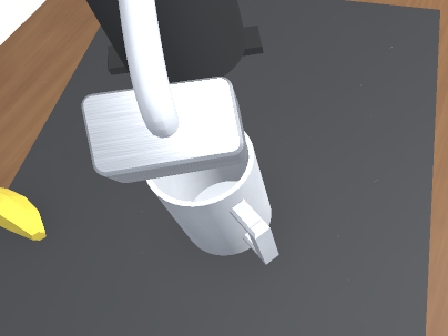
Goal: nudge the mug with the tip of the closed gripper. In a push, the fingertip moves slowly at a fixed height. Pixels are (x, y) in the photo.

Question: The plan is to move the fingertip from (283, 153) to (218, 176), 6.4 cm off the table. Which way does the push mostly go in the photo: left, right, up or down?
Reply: left

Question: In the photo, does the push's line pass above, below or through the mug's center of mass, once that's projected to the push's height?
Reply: Through it

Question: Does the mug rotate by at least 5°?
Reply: No.
